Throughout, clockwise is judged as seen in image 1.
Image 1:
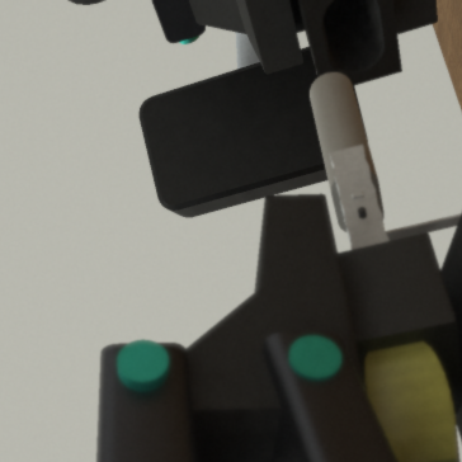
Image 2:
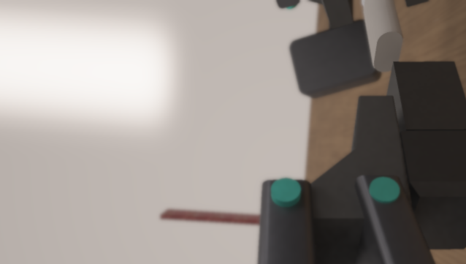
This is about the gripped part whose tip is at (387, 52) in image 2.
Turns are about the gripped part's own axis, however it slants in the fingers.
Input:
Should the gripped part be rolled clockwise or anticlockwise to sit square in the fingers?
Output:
clockwise
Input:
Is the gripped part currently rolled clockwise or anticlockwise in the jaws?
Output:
anticlockwise
